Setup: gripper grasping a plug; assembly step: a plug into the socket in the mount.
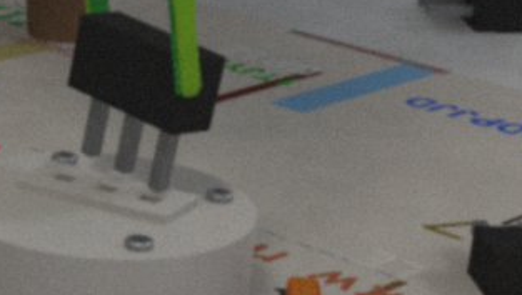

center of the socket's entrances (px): [106, 186]
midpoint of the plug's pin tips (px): [123, 170]
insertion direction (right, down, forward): [-0.02, 0.91, 0.41]
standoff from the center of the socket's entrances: 2.1 mm
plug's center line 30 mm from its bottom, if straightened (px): [133, 53]

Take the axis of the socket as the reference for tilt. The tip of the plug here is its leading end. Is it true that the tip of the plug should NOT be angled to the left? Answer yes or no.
yes

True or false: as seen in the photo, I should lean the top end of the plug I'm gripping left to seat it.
True

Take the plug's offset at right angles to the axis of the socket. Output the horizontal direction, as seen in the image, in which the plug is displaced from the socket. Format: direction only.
right

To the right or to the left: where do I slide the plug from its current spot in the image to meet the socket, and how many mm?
To the left, 3.7 mm

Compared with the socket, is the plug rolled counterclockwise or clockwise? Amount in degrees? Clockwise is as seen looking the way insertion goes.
clockwise, 16.7°

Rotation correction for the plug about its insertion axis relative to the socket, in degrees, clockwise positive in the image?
-16.7

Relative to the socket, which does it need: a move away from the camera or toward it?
toward

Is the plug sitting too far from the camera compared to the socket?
Yes

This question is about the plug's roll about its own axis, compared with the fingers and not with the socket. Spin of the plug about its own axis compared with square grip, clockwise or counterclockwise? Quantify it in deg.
counterclockwise, 17.4°
